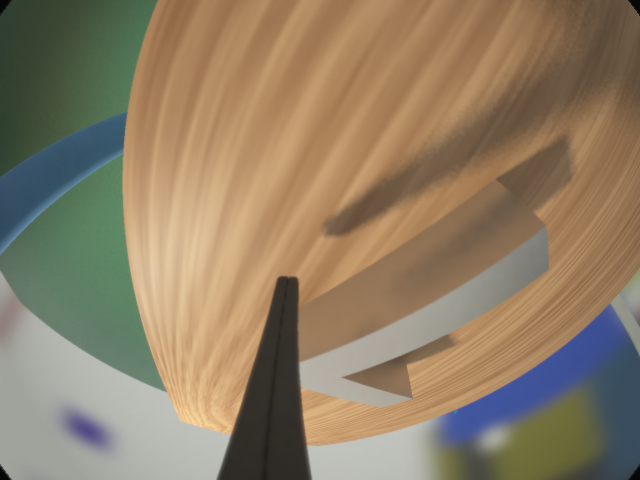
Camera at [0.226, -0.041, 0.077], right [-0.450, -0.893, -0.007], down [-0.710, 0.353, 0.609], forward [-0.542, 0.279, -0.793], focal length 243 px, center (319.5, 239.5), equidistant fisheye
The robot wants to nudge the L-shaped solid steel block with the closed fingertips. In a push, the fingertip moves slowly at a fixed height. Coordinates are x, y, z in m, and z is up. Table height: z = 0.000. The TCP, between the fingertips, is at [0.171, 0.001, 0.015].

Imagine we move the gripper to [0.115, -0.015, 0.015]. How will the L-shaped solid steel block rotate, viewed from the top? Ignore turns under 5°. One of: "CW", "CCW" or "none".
none

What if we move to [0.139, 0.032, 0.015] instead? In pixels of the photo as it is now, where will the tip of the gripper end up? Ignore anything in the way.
[270, 336]

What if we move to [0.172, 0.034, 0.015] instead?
[224, 301]
